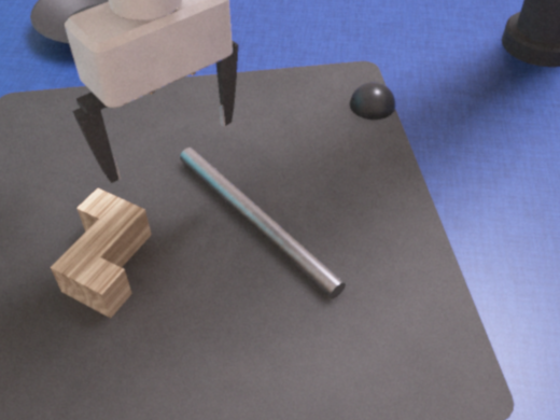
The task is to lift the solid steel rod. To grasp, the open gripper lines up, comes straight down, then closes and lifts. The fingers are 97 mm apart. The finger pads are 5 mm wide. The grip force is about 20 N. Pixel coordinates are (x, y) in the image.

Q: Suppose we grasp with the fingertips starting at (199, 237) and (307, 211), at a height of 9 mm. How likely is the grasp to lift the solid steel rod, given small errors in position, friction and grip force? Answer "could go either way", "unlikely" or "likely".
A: could go either way
